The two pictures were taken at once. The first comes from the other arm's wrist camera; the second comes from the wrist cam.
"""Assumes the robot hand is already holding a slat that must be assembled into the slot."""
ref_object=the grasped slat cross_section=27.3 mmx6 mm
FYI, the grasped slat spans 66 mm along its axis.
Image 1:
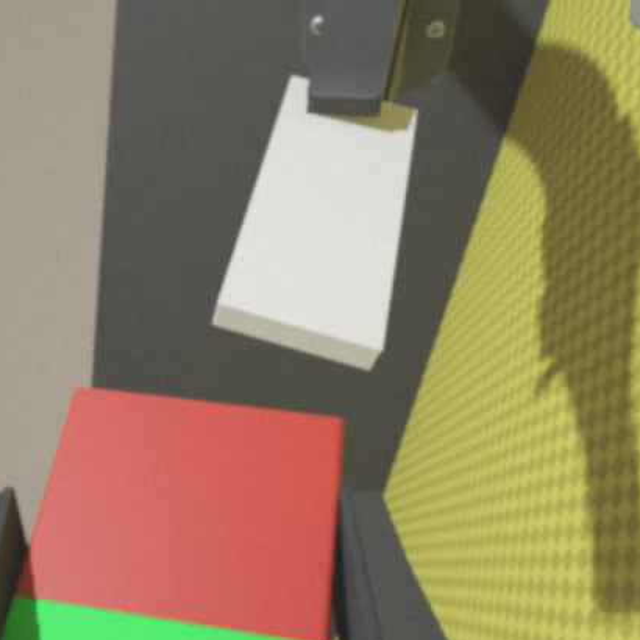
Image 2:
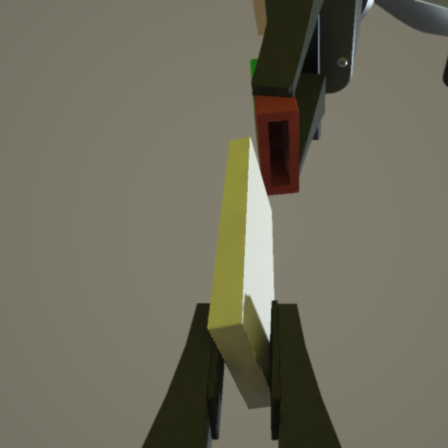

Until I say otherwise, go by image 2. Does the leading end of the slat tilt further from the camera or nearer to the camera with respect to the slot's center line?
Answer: Further

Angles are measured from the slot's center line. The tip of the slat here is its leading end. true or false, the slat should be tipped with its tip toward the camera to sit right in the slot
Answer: true

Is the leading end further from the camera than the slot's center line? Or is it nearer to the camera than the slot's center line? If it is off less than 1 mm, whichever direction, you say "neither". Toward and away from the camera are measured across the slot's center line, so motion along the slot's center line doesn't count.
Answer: Nearer

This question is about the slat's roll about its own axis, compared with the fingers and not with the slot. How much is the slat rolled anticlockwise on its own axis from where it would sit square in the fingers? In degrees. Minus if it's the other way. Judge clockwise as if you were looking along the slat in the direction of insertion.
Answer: 14.3

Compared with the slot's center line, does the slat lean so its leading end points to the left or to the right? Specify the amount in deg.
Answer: Right, 3.6°

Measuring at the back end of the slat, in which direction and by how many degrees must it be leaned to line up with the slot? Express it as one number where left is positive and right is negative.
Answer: -3.6°

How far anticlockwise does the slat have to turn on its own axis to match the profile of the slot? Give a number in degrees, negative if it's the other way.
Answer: -10.0

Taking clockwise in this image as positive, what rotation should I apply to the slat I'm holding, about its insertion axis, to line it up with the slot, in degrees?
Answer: +10.0°
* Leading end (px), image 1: [295, 337]
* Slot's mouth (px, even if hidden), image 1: [208, 427]
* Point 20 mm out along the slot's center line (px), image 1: [229, 311]
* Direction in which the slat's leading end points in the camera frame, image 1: [-0.26, 0.79, -0.56]
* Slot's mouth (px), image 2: [279, 156]
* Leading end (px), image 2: [251, 177]
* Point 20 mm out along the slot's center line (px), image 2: [285, 192]
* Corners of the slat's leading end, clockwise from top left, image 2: [229, 140], [250, 136], [271, 211], [253, 214]
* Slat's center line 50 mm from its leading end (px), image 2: [247, 305]
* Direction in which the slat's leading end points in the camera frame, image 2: [0.00, -0.63, 0.77]
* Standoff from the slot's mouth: 24.1 mm
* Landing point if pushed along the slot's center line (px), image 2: [247, 134]
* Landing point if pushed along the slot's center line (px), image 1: [279, 470]

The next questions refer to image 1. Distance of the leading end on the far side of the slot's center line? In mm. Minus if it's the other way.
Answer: 9.9

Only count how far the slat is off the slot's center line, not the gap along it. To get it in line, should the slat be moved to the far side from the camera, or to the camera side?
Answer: To the camera side, 9.9 mm.

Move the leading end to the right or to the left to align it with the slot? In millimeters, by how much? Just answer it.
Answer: Left, 10.8 mm

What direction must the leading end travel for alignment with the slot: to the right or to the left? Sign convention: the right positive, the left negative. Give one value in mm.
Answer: -10.8
